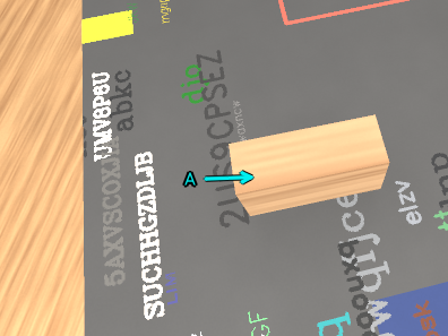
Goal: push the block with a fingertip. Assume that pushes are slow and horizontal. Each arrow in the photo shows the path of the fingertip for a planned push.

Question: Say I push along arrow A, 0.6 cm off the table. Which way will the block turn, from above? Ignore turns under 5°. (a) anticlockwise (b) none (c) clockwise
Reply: b
